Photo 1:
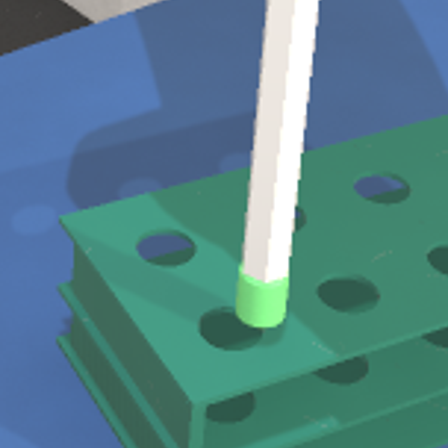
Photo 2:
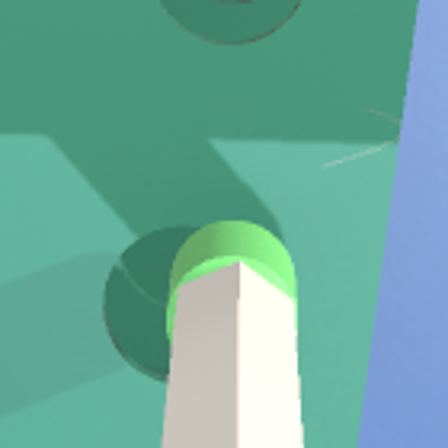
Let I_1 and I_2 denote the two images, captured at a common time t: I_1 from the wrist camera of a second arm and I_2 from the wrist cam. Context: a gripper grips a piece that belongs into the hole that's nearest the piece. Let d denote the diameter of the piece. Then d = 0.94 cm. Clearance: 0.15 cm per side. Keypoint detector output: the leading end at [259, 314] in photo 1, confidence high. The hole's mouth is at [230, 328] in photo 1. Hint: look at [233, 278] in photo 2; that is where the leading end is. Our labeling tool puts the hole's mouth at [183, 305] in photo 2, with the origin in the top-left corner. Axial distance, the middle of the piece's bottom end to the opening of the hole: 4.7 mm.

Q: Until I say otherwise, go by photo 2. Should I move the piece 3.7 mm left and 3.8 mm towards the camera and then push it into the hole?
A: No. That move goes the wrong way. Move the piece 3.7 mm left and 3.8 mm away from the camera. Then slide it straight in.
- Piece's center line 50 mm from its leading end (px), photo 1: [282, 92]
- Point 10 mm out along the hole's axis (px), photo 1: [234, 287]
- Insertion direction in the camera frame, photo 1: [-0.02, 0.88, 0.48]
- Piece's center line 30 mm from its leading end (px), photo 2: [230, 417]
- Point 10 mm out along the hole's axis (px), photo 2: [179, 346]
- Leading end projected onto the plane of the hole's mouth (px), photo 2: [233, 260]
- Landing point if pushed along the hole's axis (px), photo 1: [257, 333]
